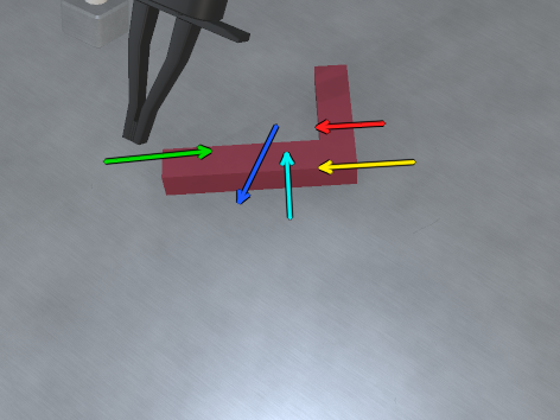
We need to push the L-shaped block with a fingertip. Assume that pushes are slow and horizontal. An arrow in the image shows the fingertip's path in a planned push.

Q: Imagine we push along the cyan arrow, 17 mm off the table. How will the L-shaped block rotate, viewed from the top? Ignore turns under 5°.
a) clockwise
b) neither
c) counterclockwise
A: b
